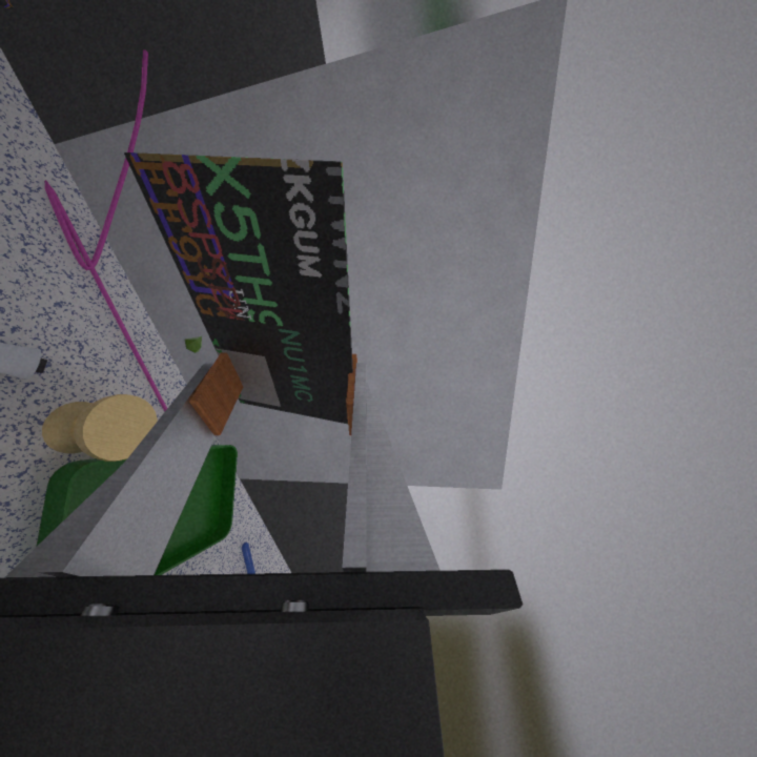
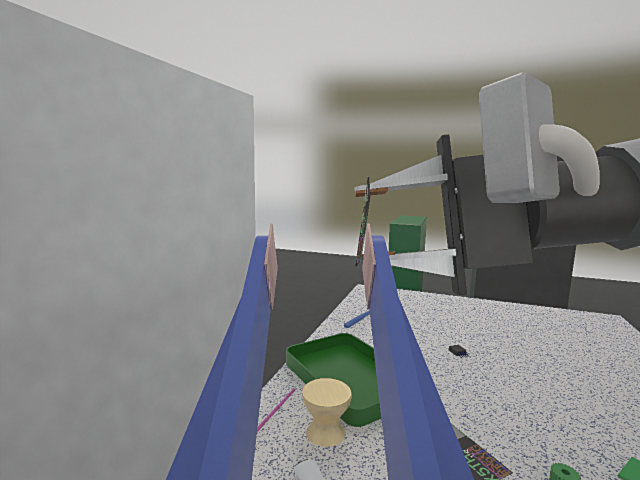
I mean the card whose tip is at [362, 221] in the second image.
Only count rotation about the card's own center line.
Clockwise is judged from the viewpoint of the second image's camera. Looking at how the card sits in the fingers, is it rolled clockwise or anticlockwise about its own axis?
clockwise
